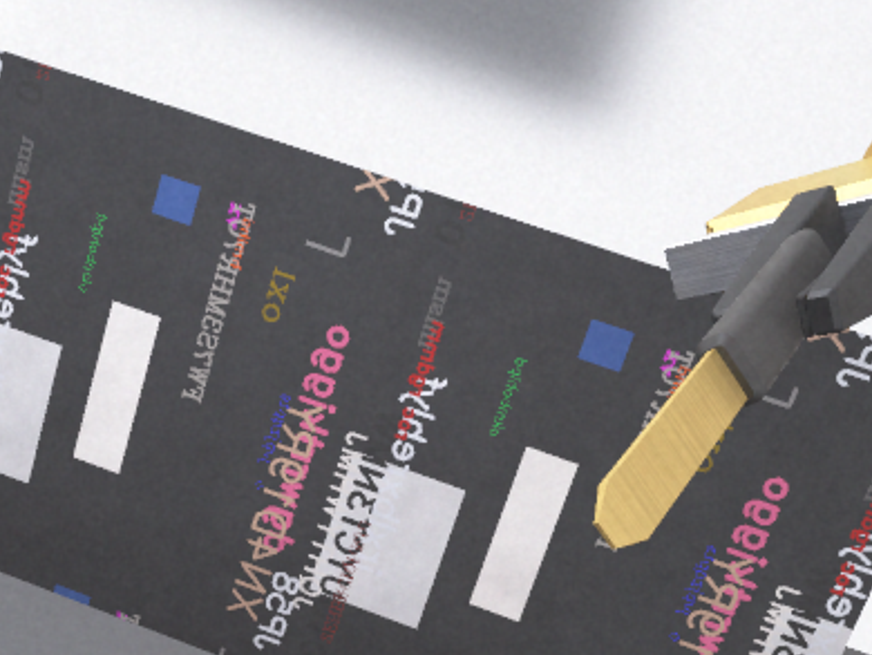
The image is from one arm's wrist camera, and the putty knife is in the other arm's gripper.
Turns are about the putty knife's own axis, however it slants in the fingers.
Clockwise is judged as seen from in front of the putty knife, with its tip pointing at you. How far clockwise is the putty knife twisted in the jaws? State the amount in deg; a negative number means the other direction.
-17

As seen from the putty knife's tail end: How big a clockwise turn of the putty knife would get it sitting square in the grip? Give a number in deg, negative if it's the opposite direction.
-17

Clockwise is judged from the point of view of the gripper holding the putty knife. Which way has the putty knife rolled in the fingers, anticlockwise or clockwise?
clockwise

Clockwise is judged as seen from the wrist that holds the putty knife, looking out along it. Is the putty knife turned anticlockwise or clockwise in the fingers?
clockwise
